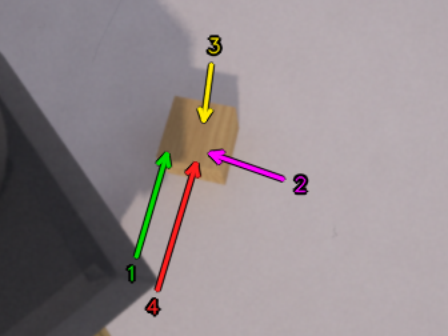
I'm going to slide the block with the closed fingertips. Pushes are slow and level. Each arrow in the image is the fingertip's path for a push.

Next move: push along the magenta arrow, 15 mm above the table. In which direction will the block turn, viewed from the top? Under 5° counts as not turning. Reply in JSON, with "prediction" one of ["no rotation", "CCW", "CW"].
{"prediction": "CW"}
